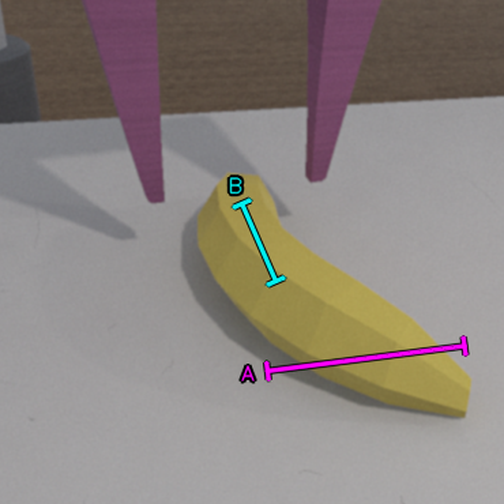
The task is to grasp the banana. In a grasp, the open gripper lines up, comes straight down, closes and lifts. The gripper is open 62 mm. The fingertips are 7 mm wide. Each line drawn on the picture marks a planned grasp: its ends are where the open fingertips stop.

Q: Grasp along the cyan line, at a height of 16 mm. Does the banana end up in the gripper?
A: No.
